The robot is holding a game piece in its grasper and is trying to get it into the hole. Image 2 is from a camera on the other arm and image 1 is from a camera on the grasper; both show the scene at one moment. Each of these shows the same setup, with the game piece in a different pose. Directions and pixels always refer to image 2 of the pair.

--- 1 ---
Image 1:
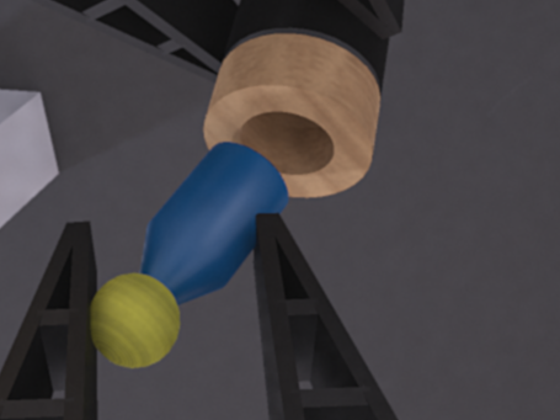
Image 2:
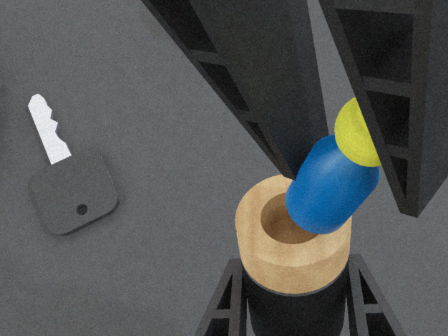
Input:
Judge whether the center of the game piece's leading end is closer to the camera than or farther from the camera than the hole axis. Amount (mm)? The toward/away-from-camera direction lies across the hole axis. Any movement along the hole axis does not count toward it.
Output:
Closer, 0.6 mm

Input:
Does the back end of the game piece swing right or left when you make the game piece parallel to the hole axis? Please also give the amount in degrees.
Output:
Left, 18 deg

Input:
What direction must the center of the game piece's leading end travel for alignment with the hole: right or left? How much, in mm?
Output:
Left, 4.3 mm

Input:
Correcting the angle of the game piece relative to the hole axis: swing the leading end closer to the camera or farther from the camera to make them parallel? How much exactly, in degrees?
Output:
Closer, 12 deg

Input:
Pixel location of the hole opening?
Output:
[293, 216]

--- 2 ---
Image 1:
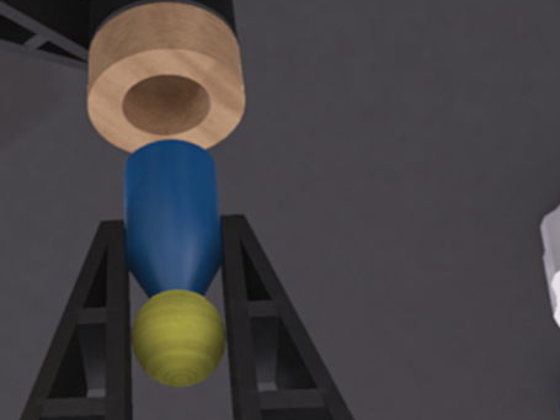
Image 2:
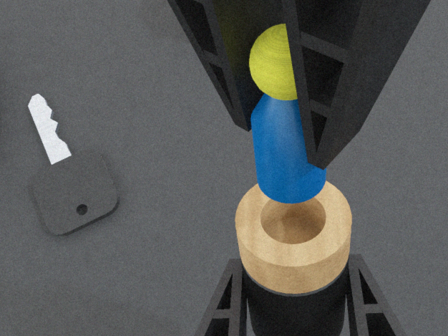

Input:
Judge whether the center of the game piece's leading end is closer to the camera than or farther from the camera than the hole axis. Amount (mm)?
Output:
0.0 mm

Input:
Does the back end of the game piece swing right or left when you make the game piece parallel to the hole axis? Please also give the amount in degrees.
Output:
0 deg

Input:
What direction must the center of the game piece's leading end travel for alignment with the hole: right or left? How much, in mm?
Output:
0.0 mm

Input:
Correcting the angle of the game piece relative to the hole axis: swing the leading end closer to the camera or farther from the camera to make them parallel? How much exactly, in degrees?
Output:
0 deg

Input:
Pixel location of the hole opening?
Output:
[293, 216]

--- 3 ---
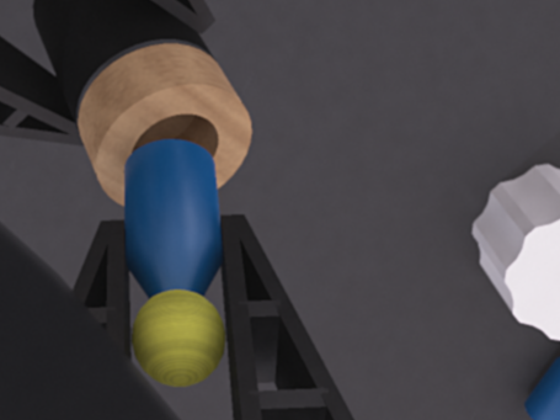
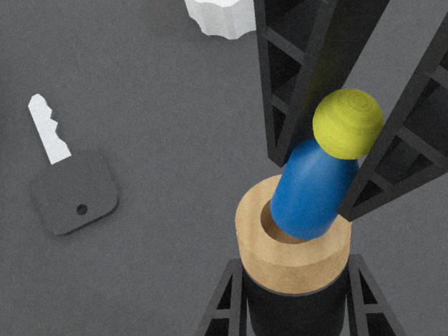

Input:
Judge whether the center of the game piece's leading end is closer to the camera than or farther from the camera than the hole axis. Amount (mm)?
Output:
Closer, 0.7 mm

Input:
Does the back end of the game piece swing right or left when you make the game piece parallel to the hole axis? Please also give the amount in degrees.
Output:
Left, 17 deg

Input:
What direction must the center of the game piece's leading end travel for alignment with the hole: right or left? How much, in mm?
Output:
Left, 1.5 mm

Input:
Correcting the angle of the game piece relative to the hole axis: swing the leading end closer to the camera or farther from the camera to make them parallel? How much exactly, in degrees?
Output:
Closer, 5 deg

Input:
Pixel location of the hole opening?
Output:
[293, 216]

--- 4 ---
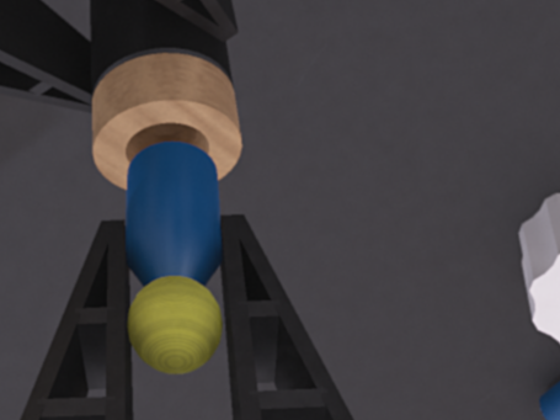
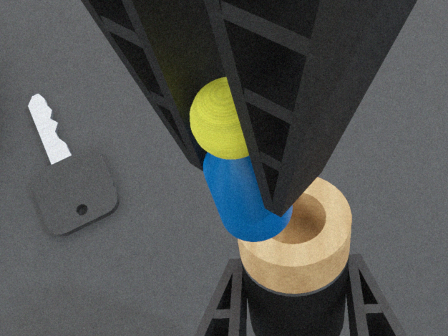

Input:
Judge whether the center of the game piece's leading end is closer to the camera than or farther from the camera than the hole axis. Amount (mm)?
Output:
Closer, 7.2 mm

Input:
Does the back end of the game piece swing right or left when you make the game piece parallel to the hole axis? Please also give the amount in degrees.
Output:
Right, 4 deg

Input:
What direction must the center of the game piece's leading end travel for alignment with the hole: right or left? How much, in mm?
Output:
Right, 6.4 mm

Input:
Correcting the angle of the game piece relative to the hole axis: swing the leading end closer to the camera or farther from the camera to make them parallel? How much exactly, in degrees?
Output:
Closer, 9 deg

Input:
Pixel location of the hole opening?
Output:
[293, 216]

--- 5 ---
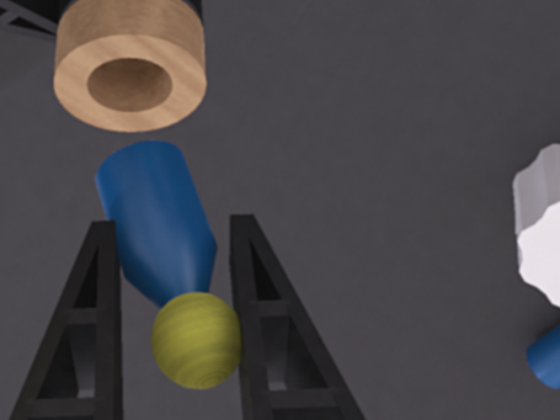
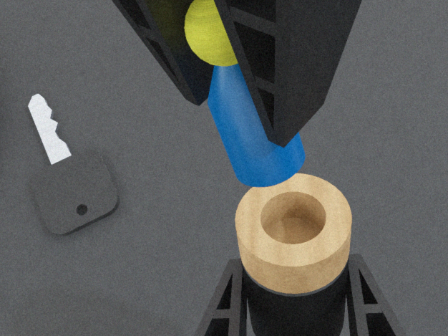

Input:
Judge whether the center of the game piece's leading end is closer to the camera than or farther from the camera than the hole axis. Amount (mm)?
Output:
Closer, 1.7 mm

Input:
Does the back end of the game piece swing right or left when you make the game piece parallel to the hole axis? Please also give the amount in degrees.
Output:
Right, 12 deg

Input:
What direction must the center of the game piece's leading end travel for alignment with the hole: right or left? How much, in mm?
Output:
Right, 3.5 mm

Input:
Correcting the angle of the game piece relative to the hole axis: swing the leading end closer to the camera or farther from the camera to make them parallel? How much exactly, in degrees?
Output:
Farther, 10 deg

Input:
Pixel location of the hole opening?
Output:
[293, 216]
